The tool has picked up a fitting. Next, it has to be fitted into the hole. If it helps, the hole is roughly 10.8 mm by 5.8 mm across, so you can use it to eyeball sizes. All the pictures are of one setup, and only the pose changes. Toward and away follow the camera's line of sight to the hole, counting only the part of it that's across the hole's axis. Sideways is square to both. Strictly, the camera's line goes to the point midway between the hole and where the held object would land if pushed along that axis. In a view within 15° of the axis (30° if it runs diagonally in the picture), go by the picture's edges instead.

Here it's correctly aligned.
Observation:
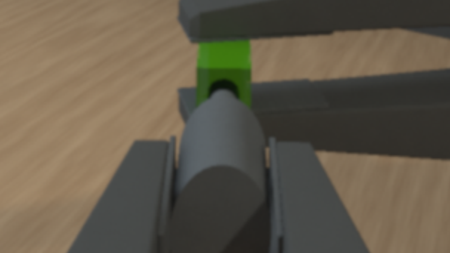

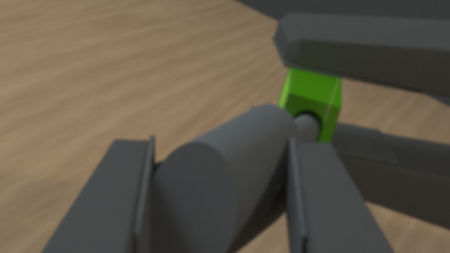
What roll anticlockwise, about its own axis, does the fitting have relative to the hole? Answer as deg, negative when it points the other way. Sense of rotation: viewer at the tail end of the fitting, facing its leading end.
0

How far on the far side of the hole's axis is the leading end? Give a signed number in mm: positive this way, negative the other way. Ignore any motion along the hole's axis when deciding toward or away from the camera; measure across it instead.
0

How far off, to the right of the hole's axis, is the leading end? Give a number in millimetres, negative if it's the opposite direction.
0

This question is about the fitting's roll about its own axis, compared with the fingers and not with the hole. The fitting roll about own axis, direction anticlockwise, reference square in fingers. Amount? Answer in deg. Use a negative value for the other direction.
-15

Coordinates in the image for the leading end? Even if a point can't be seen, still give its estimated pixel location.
(302, 140)

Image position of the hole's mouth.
(303, 137)

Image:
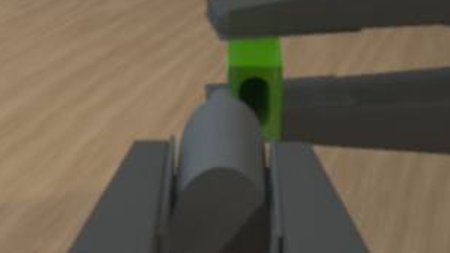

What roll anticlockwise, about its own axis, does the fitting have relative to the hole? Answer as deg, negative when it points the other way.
0

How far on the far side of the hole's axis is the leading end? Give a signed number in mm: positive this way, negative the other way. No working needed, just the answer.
0

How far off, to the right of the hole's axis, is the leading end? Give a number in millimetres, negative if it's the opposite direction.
-6

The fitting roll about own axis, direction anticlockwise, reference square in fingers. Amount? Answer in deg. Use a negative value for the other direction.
0

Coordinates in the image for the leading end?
(223, 112)

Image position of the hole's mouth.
(254, 103)

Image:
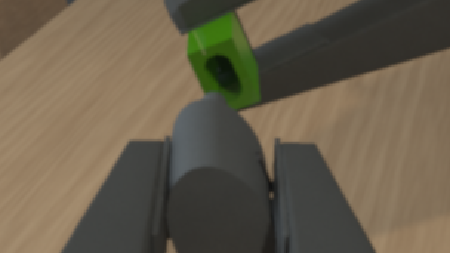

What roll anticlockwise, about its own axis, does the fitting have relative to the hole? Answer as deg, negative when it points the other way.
-1

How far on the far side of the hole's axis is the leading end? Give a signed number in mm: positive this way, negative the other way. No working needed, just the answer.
-3

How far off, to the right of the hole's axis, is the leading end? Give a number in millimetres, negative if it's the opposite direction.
-1

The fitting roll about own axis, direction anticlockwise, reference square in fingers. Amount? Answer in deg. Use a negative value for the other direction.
22

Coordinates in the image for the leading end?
(218, 115)

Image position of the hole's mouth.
(223, 78)

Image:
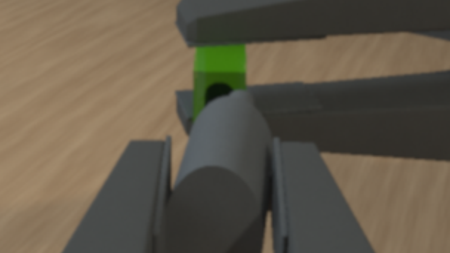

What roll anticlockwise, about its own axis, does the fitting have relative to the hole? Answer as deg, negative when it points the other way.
0

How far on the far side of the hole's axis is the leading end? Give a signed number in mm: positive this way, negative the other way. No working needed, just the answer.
-3

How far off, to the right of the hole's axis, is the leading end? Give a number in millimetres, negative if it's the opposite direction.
4

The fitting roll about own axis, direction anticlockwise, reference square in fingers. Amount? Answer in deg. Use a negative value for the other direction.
0

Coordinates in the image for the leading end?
(240, 113)

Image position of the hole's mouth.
(219, 108)

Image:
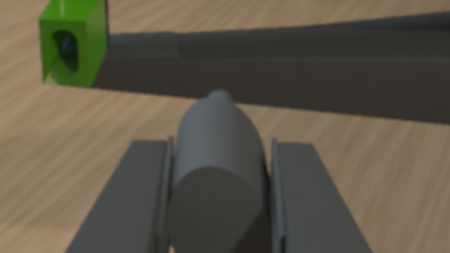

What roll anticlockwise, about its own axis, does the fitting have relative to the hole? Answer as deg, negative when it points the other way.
14

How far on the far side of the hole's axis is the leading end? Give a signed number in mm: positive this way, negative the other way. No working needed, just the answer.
-14

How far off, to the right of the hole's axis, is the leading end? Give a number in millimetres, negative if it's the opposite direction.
32

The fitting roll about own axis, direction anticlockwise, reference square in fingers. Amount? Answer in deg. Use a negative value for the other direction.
14

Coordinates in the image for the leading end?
(223, 114)

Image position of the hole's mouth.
(64, 53)

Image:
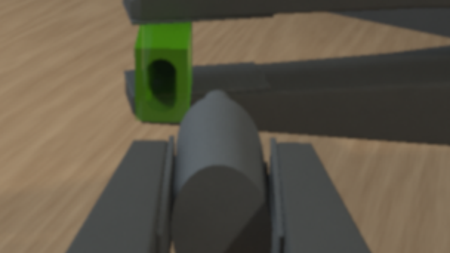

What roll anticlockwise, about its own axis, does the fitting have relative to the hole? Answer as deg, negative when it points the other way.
7

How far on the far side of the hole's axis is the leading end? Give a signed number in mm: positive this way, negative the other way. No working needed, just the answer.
0

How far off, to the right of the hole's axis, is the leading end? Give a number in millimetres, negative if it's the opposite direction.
11

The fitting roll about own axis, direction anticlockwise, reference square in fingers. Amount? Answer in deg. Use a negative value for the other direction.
7

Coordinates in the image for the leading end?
(218, 114)

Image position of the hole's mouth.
(161, 85)
